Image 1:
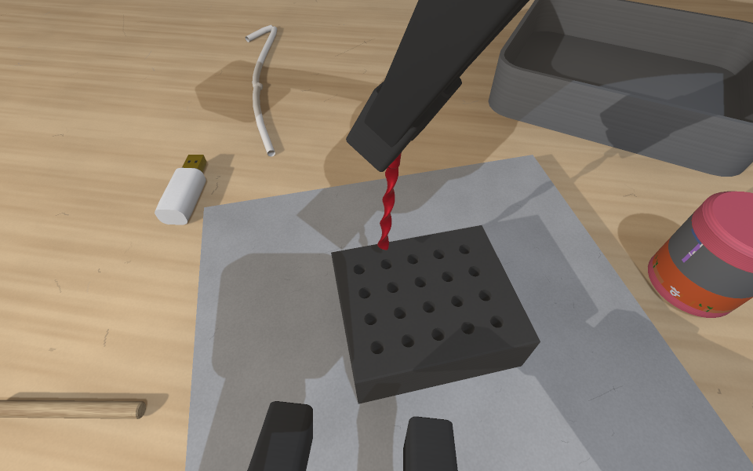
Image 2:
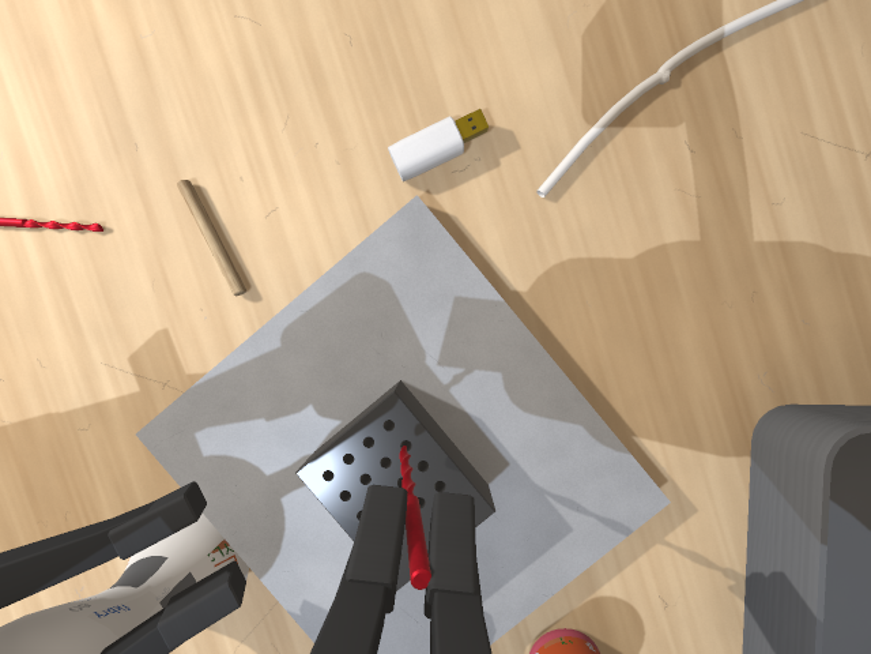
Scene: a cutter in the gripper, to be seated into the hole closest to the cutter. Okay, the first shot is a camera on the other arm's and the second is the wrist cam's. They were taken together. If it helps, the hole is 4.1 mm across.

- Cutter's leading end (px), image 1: (382, 247)
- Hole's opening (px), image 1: (386, 264)
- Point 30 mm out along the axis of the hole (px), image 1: (387, 203)
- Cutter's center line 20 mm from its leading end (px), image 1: (388, 199)
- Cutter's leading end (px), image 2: (404, 450)
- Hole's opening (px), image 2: (406, 445)
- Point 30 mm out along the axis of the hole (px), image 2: (395, 485)
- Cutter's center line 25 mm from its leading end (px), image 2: (409, 487)
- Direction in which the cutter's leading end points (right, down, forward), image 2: [-0.13, -0.05, 0.99]
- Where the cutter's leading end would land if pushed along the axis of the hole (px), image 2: (406, 441)
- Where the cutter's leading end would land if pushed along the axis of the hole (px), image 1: (382, 261)

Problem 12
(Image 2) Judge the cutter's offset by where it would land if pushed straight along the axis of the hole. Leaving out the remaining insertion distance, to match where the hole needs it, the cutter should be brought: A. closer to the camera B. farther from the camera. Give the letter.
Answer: B

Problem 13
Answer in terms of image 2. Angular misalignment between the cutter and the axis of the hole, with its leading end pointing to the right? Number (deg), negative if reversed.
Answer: -8.4
